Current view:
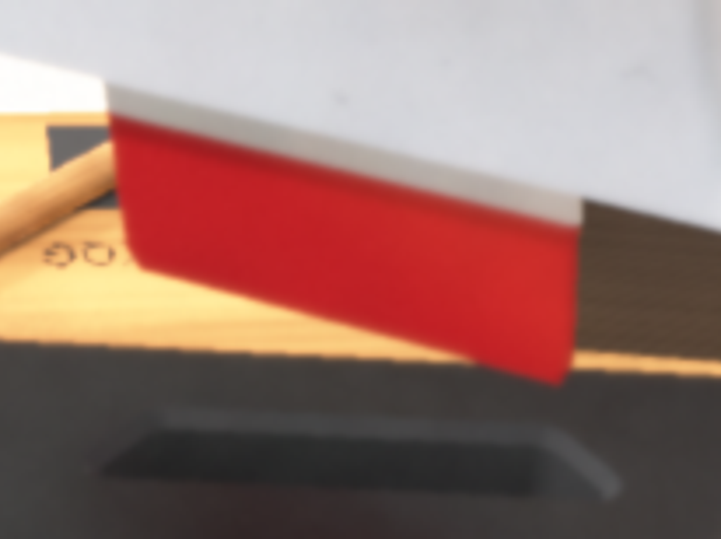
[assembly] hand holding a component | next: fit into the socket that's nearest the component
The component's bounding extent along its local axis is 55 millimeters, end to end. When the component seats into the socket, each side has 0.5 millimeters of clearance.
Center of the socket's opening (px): [353, 451]
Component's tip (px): [357, 306]
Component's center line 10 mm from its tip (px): [350, 161]
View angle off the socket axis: 53.3°
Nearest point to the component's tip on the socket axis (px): [359, 350]
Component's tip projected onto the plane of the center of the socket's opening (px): [352, 406]

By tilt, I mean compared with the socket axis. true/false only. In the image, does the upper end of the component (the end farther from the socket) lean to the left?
true

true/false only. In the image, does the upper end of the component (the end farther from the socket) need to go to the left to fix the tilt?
false

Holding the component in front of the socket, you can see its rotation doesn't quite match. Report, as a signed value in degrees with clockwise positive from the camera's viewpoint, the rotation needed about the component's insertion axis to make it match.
-27.7 degrees

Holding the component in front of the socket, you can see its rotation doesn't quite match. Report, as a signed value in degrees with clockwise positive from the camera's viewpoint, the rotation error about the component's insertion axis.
+27.7 degrees

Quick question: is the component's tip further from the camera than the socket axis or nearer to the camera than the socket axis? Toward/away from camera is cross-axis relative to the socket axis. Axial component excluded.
Further

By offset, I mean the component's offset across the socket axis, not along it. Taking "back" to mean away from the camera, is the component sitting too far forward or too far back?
too far back
